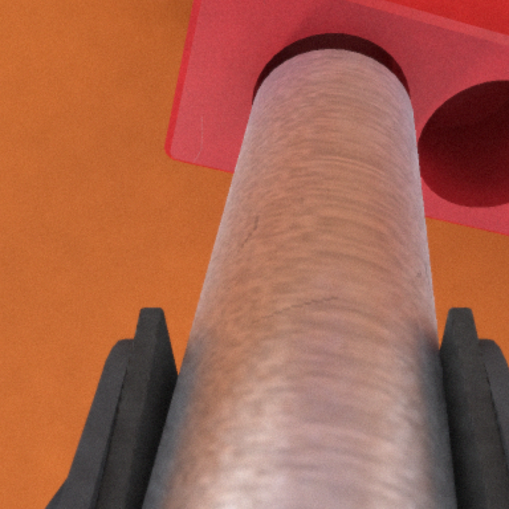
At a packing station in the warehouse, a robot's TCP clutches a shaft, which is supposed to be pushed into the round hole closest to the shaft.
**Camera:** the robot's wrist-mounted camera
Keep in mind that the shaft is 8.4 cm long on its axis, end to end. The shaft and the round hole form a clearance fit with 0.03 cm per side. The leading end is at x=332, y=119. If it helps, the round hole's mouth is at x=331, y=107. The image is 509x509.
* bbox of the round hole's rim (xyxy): [252, 33, 410, 172]
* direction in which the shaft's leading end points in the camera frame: [0.07, -0.59, 0.80]

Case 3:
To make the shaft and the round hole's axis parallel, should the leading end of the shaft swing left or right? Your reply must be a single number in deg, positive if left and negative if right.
5
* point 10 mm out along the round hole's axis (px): x=333, y=135
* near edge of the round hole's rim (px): x=324, y=33
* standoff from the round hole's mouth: 4.5 mm
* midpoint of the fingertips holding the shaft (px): x=306, y=358

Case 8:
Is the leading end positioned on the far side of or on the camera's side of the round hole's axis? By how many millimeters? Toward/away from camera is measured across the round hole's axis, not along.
0.0 mm
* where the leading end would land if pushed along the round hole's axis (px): x=331, y=107
